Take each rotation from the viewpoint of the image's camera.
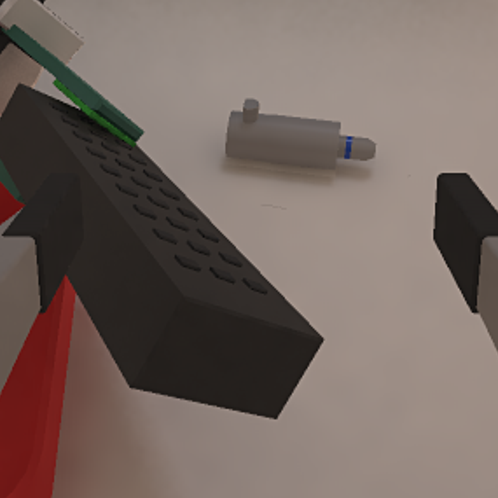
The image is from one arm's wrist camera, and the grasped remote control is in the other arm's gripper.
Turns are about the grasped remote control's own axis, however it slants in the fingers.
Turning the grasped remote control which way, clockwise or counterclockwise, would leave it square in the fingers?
Clockwise
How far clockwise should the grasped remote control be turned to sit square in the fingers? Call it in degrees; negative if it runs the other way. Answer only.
13
